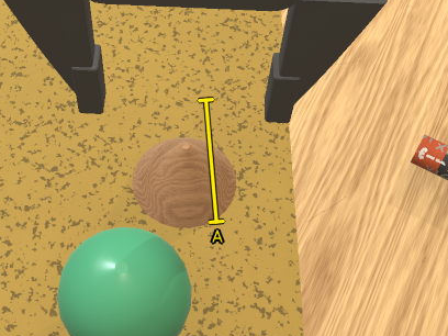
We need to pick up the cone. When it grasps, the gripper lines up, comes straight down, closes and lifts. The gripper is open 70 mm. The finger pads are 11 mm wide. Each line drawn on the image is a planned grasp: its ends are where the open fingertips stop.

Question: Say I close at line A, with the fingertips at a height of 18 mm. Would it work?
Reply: No.
